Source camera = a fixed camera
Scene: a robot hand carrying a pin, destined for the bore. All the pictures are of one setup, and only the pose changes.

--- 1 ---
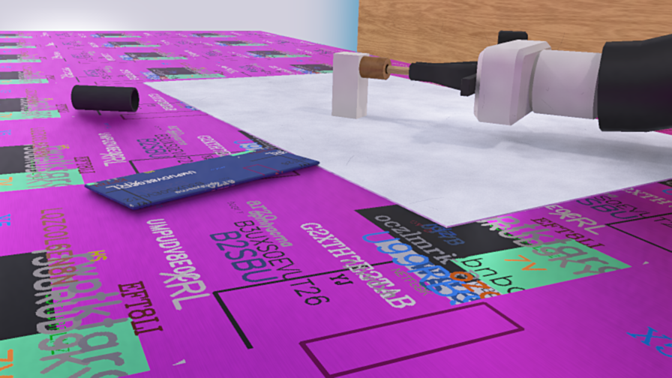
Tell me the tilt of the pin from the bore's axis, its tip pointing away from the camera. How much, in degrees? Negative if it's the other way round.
0
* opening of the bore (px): [387, 69]
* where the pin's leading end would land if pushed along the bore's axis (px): [387, 69]

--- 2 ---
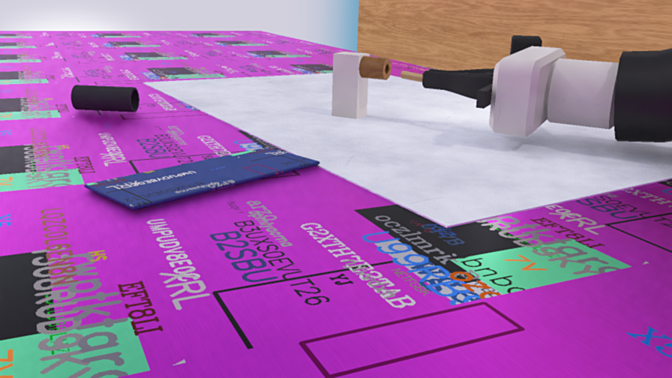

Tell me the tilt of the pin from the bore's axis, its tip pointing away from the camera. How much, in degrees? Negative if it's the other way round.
+2
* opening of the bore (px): [387, 69]
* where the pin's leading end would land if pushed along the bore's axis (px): [388, 73]

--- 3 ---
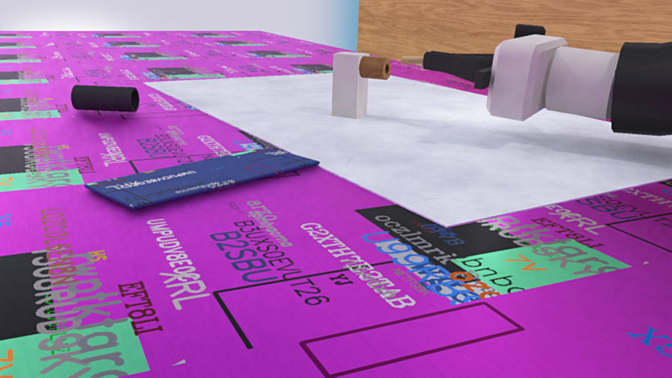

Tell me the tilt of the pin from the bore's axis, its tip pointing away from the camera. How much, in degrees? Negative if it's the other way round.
-1
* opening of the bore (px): [387, 69]
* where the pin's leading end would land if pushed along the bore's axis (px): [389, 59]

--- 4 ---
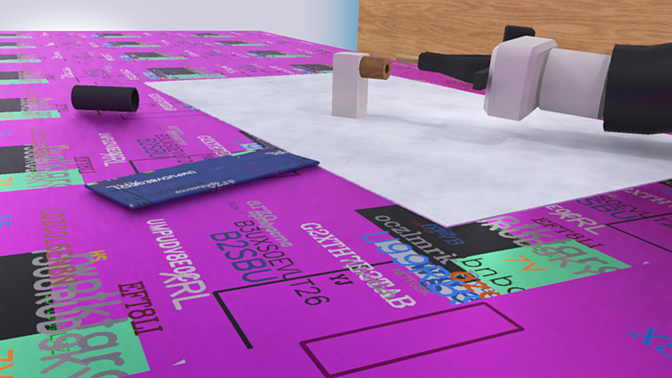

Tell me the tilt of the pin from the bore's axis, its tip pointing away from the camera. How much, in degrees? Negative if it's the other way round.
-2
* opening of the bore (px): [387, 69]
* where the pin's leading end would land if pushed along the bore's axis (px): [393, 57]

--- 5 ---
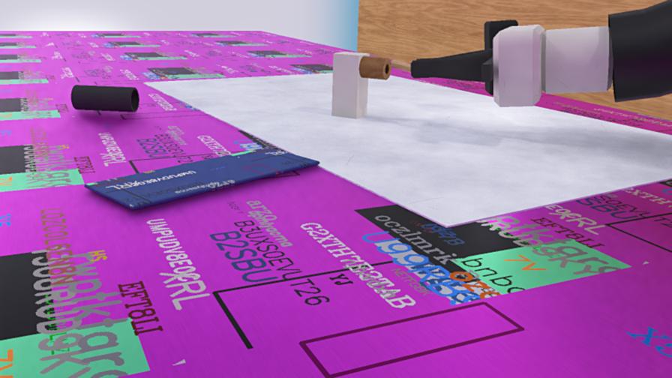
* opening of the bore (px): [387, 69]
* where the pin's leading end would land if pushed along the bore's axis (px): [388, 62]

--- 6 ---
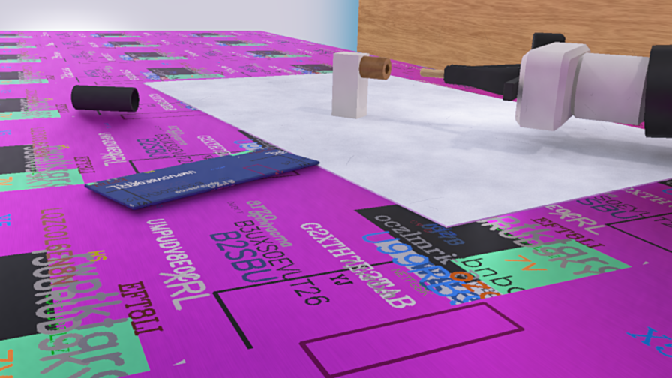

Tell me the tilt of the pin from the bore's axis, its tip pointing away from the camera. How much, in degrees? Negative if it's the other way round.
0
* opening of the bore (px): [387, 69]
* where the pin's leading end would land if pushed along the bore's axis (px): [387, 69]

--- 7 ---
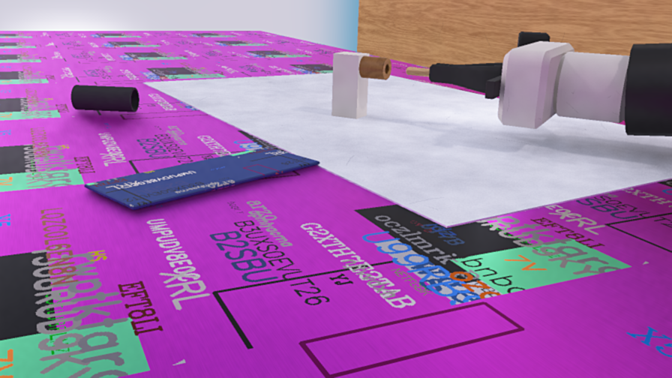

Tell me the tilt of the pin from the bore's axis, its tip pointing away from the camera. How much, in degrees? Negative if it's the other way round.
0
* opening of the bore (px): [387, 69]
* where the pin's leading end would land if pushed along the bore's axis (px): [387, 68]

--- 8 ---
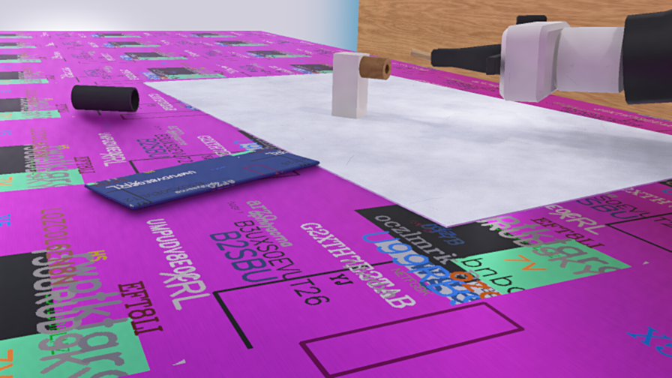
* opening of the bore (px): [387, 69]
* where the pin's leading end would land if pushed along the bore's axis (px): [398, 51]
